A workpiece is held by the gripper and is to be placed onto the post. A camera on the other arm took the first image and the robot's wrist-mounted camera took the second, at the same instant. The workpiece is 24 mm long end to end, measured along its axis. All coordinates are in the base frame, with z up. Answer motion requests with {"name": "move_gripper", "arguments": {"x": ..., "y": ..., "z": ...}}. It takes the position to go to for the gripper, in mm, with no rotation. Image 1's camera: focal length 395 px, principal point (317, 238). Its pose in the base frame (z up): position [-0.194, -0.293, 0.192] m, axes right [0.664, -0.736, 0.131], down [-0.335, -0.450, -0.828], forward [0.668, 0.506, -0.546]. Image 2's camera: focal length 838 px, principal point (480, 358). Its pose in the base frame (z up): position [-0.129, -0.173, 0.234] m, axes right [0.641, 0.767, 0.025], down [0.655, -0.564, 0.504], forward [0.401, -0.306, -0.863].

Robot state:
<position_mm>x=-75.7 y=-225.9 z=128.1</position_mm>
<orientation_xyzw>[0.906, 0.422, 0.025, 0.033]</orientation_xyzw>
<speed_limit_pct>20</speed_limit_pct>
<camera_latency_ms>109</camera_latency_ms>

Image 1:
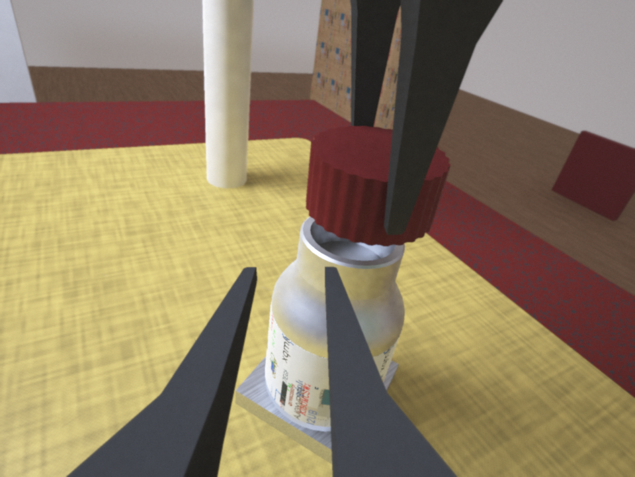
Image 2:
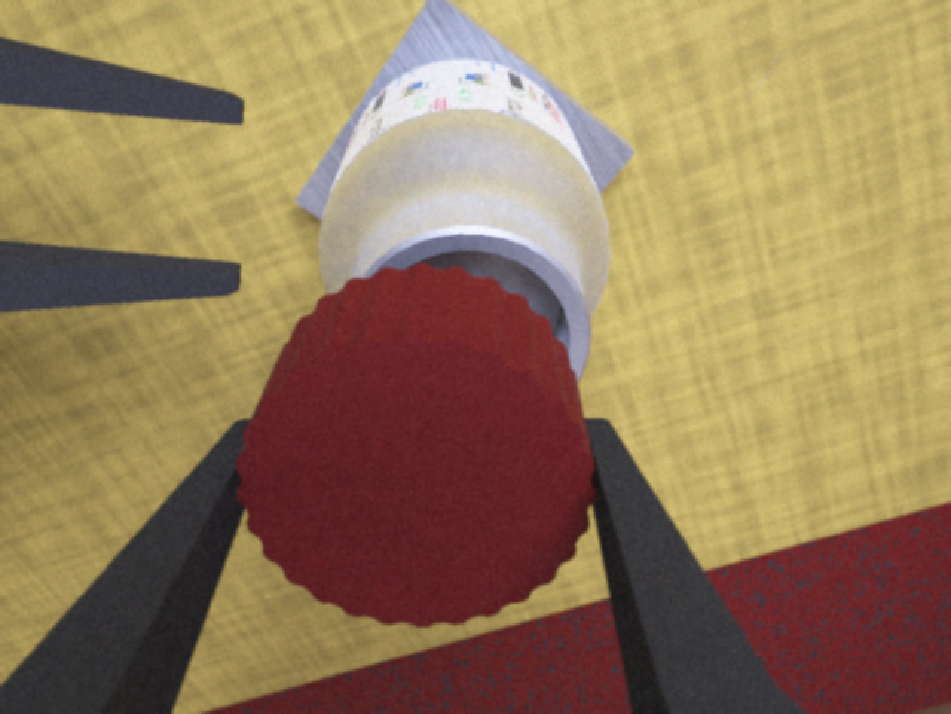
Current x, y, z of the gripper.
x=-75.7 y=-225.9 z=128.1
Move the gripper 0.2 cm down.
{"name": "move_gripper", "arguments": {"x": -75.7, "y": -225.9, "z": 126.1}}
